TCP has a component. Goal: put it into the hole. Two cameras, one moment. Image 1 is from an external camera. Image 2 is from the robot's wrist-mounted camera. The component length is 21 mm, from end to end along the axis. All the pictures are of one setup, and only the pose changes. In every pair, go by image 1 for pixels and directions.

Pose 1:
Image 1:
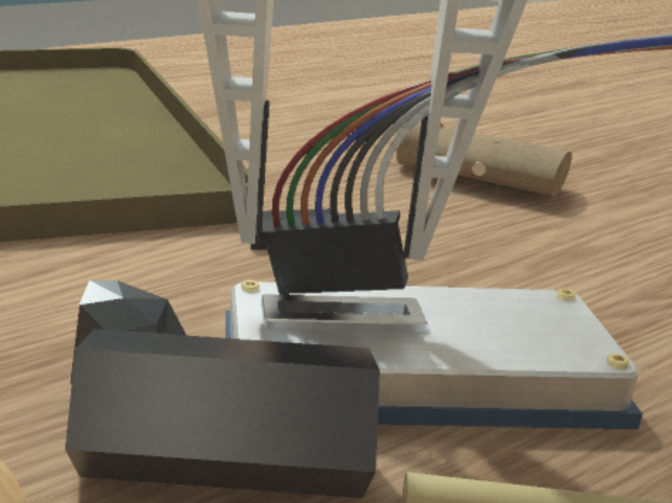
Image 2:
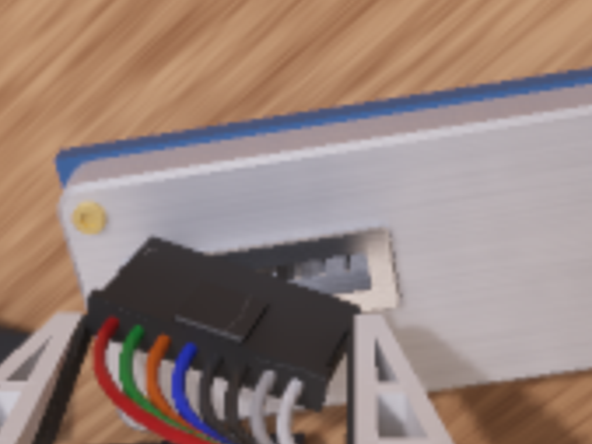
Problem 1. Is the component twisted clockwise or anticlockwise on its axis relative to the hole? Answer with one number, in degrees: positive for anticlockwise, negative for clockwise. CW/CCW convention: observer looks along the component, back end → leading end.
-21
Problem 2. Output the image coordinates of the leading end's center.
(342, 286)
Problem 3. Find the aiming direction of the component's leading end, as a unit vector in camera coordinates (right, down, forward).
[0.25, 0.87, 0.43]

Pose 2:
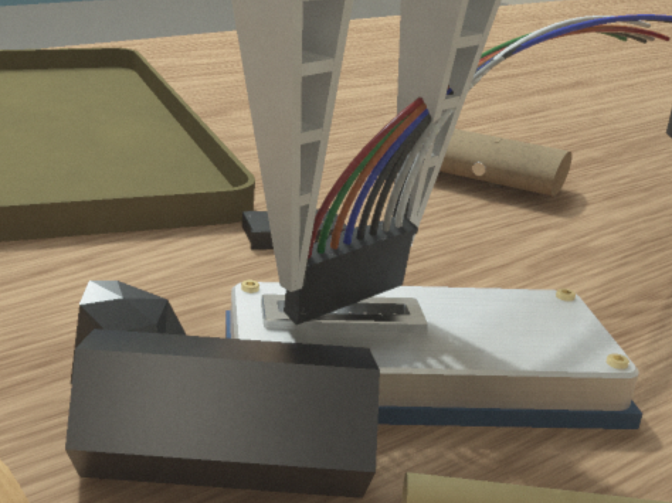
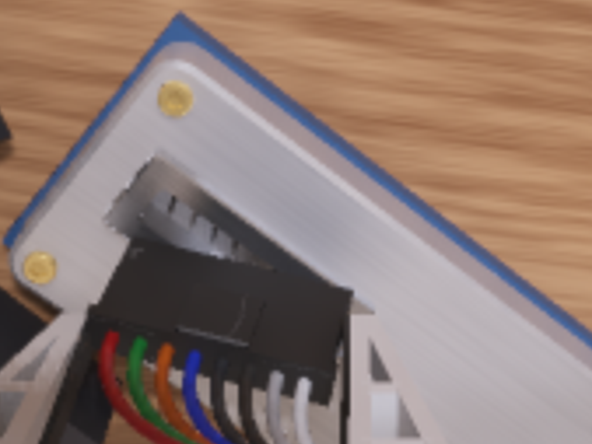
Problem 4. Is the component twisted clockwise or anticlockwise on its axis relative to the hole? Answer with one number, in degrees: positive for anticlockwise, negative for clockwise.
29
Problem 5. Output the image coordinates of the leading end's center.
(344, 298)
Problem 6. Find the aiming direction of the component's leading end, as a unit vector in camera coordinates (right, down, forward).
[-0.04, 0.78, 0.63]

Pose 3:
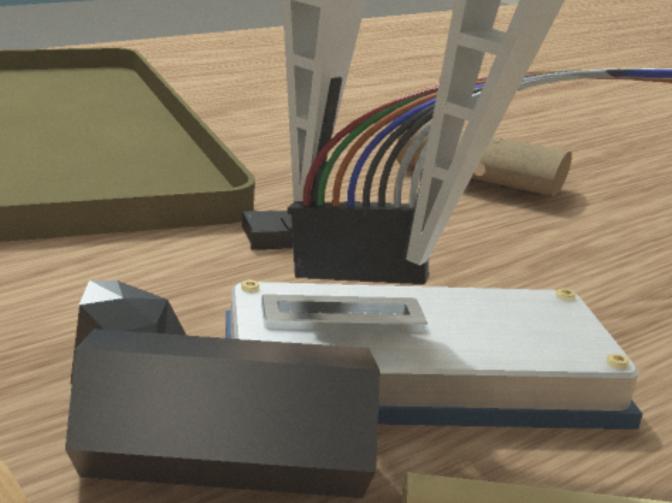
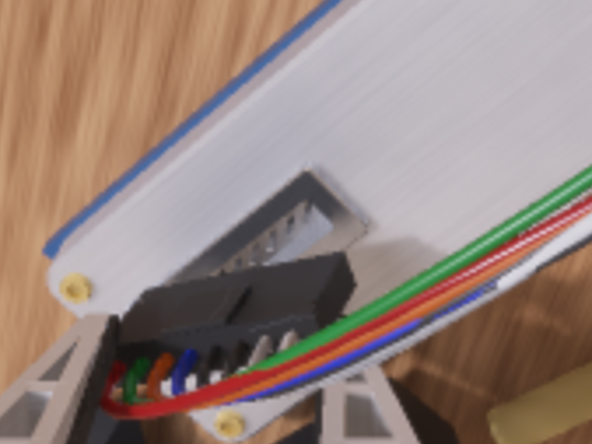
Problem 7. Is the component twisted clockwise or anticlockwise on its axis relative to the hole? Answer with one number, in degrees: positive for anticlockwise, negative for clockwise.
-23
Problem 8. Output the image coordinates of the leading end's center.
(360, 277)
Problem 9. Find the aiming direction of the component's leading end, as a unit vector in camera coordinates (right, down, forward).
[0.07, 0.95, 0.29]

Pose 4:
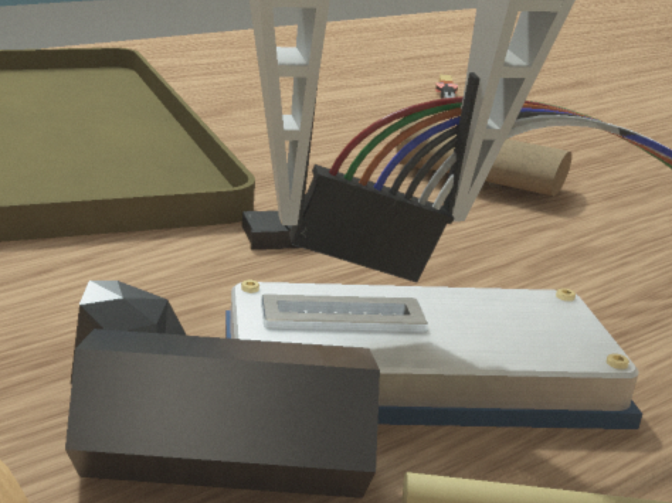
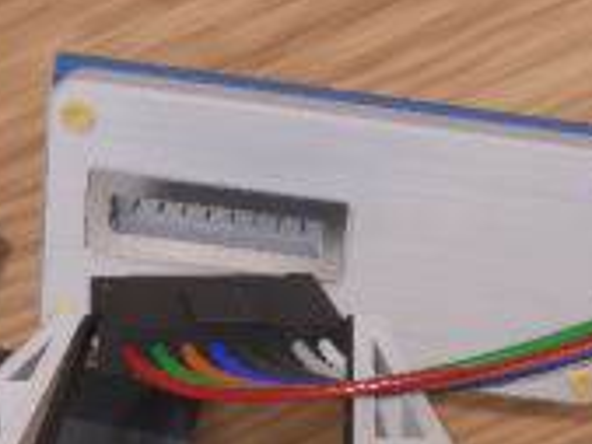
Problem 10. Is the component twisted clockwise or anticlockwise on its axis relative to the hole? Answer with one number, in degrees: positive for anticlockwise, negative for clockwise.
2
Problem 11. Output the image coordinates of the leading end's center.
(353, 258)
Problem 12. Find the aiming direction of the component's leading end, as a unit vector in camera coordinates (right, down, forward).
[-0.34, 0.85, 0.41]
